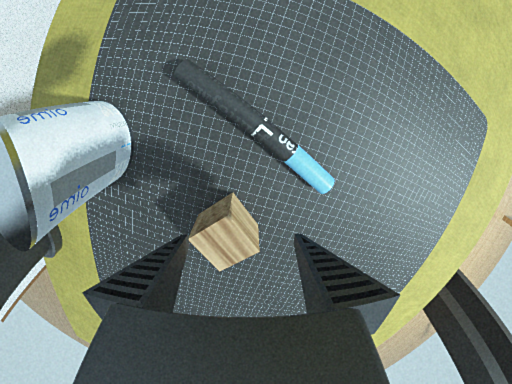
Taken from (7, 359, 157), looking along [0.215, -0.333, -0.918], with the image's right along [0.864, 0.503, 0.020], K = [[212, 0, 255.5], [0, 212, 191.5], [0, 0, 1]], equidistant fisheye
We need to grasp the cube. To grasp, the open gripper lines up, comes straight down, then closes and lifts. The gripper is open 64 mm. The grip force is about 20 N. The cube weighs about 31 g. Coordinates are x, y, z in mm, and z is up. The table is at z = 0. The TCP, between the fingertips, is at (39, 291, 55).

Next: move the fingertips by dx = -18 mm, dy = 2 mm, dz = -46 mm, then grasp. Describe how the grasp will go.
It slips out as the fingers close.

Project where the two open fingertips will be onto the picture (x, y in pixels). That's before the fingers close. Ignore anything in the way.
(184, 193) and (266, 192)

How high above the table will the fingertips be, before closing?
9 mm

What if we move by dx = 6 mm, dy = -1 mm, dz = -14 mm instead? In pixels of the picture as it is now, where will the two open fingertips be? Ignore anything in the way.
(201, 232) and (296, 231)

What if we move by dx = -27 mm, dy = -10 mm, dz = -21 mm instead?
(158, 216) and (247, 216)

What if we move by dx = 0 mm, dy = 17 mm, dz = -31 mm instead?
(208, 196) and (300, 195)

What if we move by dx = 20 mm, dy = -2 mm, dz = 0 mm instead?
(216, 255) and (316, 252)

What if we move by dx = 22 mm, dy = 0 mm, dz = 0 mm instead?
(220, 254) and (321, 251)

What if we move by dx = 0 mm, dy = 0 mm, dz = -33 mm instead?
(199, 213) and (286, 212)

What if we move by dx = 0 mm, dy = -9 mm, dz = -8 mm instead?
(186, 242) and (284, 241)
